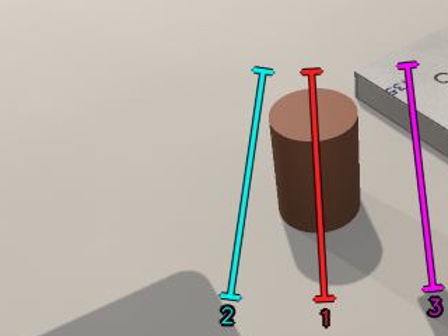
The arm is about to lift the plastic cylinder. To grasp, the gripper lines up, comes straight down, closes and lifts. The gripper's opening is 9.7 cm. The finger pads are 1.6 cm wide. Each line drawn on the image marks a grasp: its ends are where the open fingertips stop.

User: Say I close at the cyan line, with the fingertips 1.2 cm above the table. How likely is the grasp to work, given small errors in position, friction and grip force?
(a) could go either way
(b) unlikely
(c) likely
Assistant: b
